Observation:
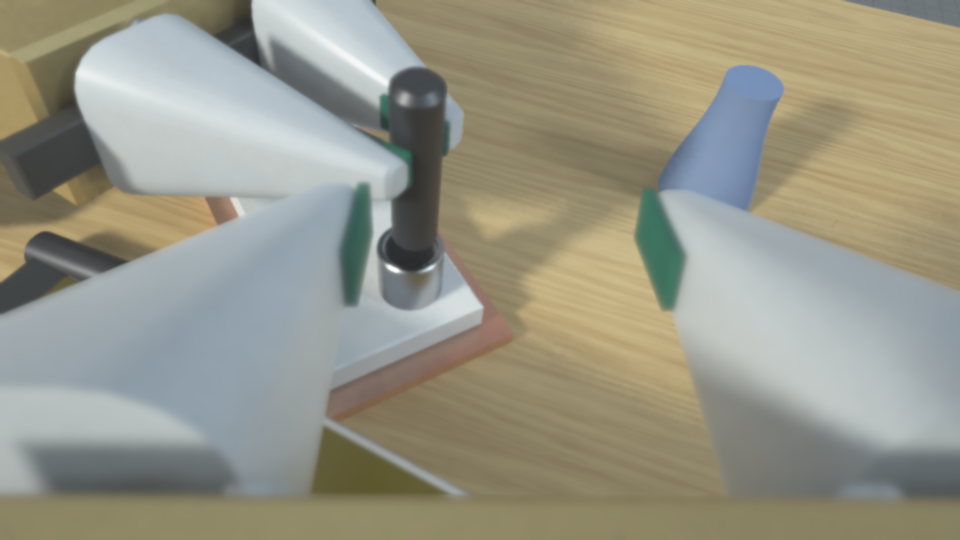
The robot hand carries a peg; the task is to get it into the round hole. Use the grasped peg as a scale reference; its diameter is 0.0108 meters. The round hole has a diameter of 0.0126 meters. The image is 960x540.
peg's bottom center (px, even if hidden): [414, 235]
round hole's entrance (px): [410, 246]
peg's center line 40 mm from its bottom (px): [417, 110]
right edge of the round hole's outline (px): [436, 246]
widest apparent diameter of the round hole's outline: 52 px
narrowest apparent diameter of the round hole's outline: 39 px
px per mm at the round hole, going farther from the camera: 3.1
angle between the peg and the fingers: 96 deg
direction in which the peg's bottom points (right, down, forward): [-0.09, 0.55, 0.83]
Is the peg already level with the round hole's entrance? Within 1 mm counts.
no
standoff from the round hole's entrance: 3.7 mm
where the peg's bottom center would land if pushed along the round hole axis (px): [414, 246]
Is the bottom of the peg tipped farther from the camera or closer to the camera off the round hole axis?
farther
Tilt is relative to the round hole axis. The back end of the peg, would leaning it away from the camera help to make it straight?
Yes
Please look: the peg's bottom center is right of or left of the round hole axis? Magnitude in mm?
right, 0.9 mm
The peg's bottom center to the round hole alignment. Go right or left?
left
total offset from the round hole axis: 0.9 mm
